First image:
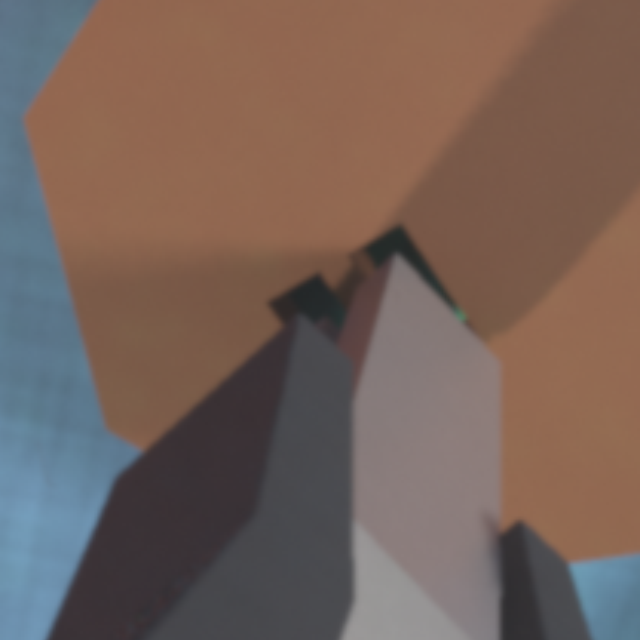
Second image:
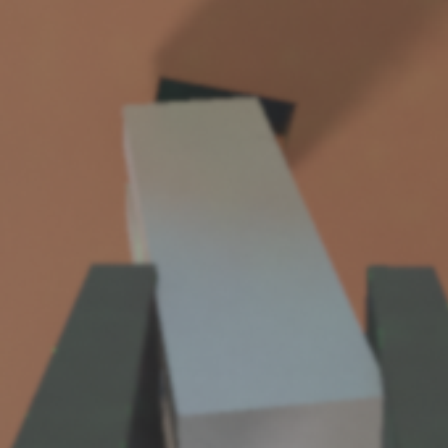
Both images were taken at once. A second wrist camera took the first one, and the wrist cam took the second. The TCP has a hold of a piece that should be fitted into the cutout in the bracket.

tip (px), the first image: (393, 356)
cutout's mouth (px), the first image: (375, 324)
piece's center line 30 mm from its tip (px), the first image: (362, 491)
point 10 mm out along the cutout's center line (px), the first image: (378, 374)
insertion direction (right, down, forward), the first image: [0.03, -0.33, 0.94]
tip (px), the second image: (191, 162)
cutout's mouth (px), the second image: (214, 152)
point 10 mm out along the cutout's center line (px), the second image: (211, 191)
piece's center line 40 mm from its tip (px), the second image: (253, 382)
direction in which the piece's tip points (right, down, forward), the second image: [-0.15, -0.35, 0.93]
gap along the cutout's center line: 2.9 mm
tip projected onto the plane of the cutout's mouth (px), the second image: (192, 151)
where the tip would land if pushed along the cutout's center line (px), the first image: (392, 342)
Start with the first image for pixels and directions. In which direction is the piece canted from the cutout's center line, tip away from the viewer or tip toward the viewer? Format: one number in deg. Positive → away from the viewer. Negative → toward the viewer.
8
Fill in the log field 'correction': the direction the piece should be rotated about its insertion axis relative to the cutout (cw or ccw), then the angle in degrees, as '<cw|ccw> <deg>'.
cw 12
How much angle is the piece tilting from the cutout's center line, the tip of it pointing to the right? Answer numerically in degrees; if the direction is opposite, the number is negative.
6
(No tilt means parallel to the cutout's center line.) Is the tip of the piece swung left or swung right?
It's swung right.
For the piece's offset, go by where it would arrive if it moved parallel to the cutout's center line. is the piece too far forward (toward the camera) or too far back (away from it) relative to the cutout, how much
too far back, 1.9 mm
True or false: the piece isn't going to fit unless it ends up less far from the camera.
True
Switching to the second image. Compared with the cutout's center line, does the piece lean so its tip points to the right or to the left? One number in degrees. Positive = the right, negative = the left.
-10
